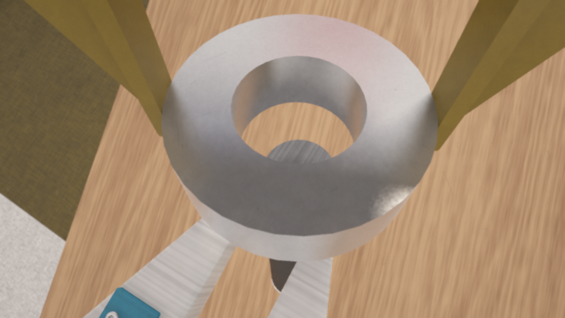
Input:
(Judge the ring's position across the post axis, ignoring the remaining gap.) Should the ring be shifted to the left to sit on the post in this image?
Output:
No
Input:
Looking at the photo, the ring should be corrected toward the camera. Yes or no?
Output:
No
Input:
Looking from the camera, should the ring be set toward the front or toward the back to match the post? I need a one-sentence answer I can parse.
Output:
It should be set toward the back.
